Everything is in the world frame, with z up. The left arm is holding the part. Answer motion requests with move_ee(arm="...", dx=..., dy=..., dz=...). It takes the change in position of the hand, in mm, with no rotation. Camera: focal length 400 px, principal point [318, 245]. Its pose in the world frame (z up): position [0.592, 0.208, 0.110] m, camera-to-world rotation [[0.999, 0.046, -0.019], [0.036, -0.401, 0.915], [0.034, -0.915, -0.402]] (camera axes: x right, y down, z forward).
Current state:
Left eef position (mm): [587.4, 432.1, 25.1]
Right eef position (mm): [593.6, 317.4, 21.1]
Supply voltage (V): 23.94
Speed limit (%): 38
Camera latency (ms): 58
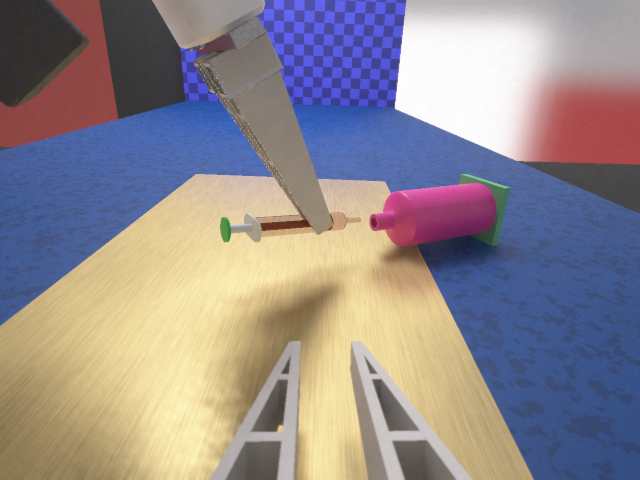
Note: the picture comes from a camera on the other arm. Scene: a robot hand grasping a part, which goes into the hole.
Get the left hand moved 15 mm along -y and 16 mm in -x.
move_ee(arm="left", dx=-16.0, dy=-15.0, dz=0.0)

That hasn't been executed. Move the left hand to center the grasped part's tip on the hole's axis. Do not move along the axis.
move_ee(arm="left", dx=0.4, dy=-0.7, dz=-3.1)
